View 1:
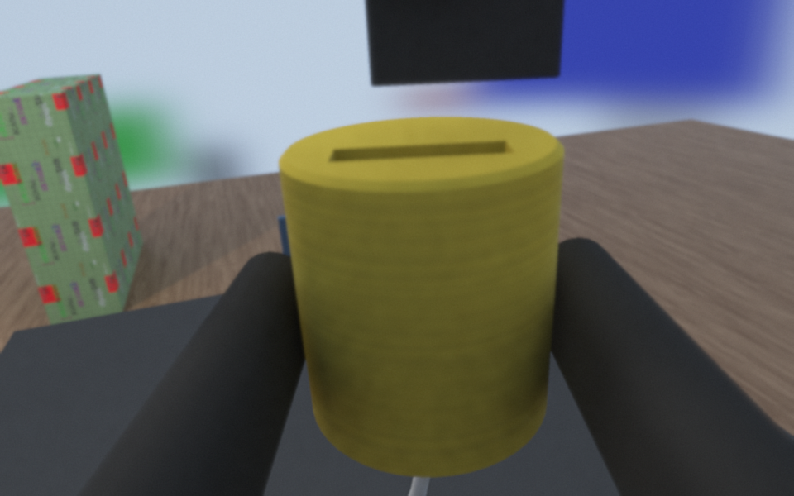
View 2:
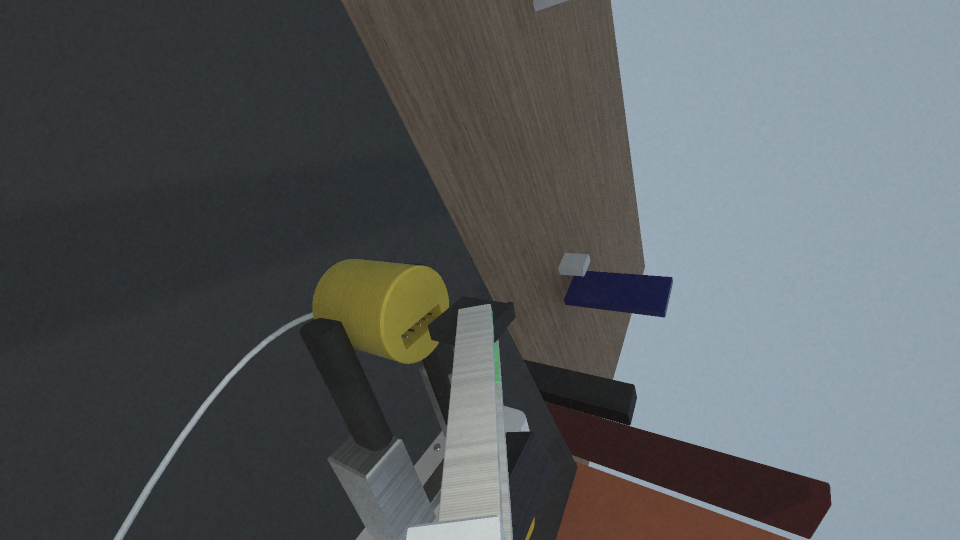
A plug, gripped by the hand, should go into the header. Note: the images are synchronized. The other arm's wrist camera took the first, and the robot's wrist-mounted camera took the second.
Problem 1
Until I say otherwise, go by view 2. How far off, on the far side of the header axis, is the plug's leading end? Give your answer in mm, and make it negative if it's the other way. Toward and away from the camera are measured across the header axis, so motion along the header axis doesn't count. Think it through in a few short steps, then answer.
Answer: View 2: leading end at (447, 316), header at (423, 325)
View 1: leading end at (462, 79), header at (420, 151)
Let g be the gap along the axis, d the offset away from view 2's camera, and s the offset downward in view 2
s ≈ -5.5 mm
In view 2 it looks 8.7 mm out along the axis: 0.76 g + 0.65 d + 0.01 s = 8.7
In view 1 it looks 9.1 mm out along the axis: 0.97 g - 0.15 d - 0.18 s = 9.1
Solving: g = 8.8 mm, d = 3.1 mm
Answer: 3.1
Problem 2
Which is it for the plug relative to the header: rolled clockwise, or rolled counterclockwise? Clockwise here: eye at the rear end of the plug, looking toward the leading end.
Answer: Clockwise
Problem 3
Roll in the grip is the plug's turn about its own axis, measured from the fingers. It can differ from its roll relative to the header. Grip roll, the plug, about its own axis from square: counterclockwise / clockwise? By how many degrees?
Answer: Clockwise, 3°
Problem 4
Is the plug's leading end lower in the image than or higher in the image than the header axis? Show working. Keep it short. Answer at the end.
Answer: Leading end at (447, 316), header at (423, 325)
Gap along the axis ≈ 8.8 mm
Pushed straight in, it lands at (430, 313)
Its miss has a component of 13.2 px up in the image
Scale that way ≈ 2.39 px/mm
Offset = 13.2 / 2.39 = 5.5 mm
Answer: Higher
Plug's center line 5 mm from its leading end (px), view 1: (462, 39)
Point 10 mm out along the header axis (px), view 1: (417, 74)
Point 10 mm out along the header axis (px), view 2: (441, 329)
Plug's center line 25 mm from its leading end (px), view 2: (498, 326)
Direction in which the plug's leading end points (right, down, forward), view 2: [-0.83, -0.08, 0.56]
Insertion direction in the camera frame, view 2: [-0.83, -0.08, 0.56]
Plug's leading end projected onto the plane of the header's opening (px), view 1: (463, 145)
